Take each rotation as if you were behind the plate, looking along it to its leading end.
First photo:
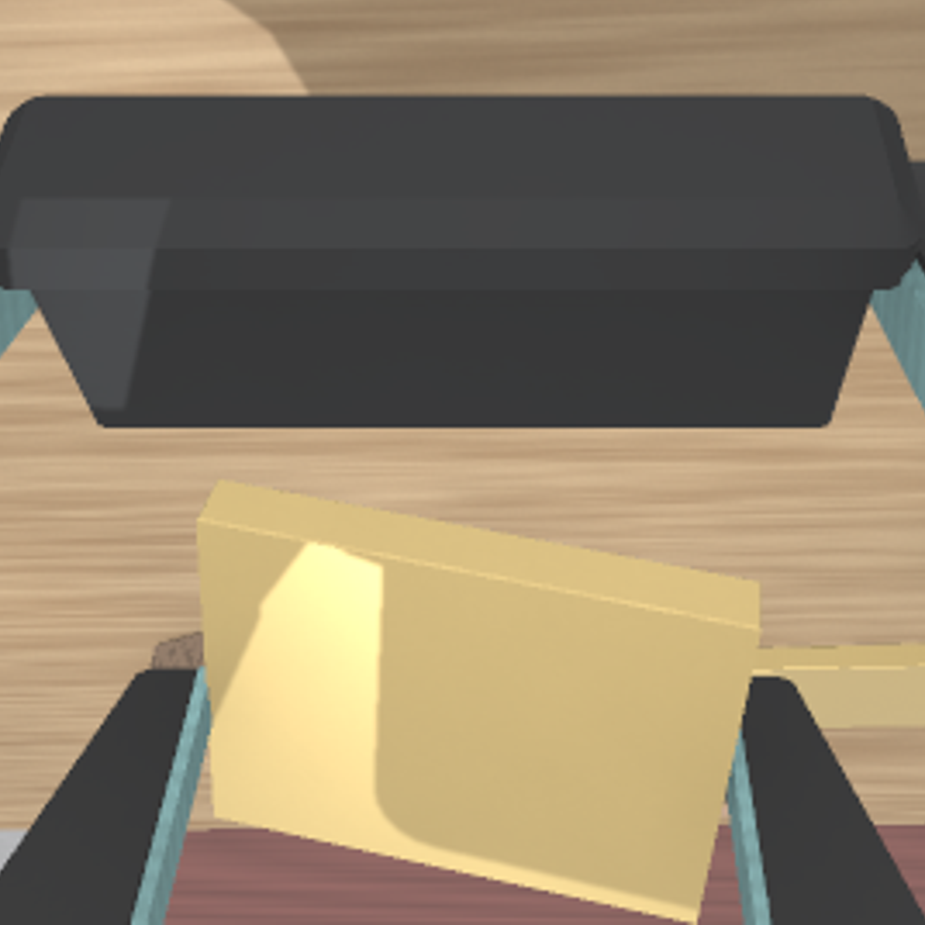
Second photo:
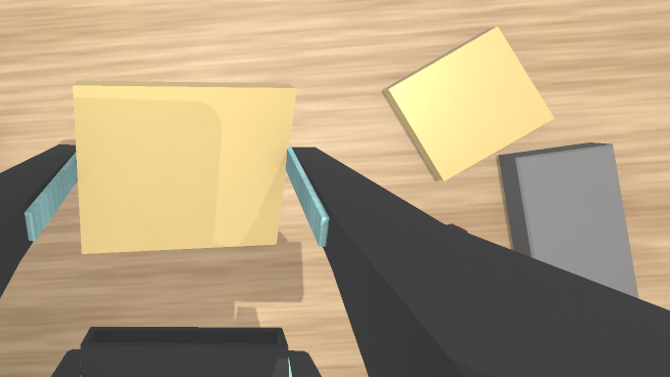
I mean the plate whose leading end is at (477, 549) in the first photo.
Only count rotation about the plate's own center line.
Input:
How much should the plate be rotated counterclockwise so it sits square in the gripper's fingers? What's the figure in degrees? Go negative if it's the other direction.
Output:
-10
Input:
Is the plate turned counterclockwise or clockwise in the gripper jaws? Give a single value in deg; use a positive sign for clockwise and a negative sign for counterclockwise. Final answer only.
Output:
-10
